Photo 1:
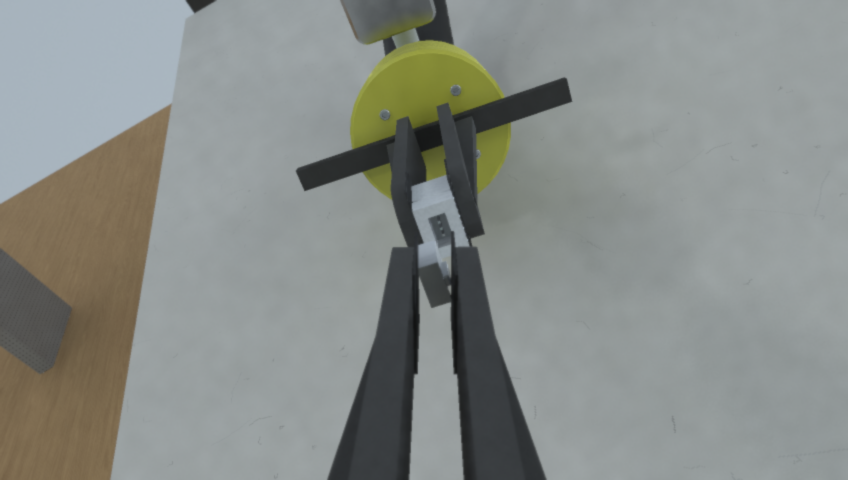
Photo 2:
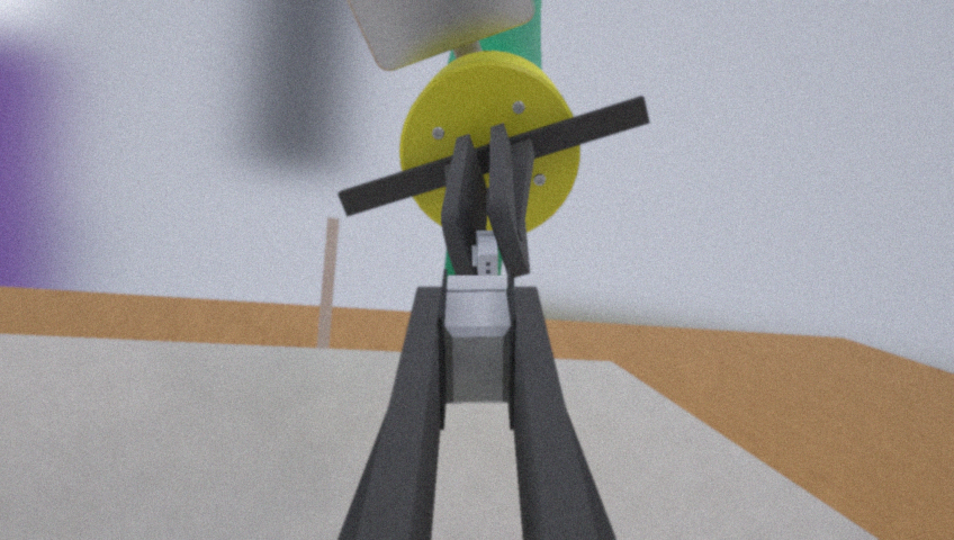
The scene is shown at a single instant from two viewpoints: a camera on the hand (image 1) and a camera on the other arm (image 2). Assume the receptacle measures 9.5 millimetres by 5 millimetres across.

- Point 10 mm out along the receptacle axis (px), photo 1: [443, 244]
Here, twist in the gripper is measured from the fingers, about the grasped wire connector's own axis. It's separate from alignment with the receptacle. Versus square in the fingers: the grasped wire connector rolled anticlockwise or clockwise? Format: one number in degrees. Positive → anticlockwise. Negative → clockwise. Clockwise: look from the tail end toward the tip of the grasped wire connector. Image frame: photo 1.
18
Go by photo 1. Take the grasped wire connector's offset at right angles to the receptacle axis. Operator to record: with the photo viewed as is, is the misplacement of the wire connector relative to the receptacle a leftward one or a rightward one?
Leftward
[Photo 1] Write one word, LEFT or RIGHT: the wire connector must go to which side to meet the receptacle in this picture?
RIGHT
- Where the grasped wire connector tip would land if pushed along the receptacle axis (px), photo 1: [428, 230]
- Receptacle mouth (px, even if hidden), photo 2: [475, 310]
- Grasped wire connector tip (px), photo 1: [431, 258]
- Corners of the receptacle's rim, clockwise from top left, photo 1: [427, 218], [445, 212], [455, 242], [438, 248]
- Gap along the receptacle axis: 18.4 mm
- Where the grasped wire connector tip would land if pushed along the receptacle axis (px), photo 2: [491, 305]
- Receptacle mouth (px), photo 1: [441, 230]
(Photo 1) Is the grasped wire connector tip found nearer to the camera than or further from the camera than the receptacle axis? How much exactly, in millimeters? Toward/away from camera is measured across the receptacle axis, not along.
0.5 mm nearer
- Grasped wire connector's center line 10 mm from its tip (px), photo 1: [433, 276]
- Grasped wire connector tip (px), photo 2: [488, 271]
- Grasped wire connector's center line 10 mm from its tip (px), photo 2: [486, 256]
